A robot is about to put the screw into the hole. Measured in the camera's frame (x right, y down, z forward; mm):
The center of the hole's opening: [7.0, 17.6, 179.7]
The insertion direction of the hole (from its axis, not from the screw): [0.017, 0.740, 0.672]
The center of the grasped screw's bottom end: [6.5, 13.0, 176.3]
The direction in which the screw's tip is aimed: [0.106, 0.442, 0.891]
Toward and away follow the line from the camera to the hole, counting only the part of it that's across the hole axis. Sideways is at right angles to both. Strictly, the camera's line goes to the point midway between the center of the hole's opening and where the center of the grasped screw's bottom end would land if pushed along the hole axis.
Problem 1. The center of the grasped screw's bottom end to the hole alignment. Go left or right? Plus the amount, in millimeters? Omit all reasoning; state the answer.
0 mm
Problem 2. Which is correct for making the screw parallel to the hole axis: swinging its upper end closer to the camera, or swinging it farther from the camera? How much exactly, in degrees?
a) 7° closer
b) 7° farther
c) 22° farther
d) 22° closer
c
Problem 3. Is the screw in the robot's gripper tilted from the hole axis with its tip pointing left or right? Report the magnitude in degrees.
right, 4°
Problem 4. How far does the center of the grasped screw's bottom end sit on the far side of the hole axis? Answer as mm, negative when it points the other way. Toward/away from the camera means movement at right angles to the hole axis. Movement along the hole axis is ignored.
1
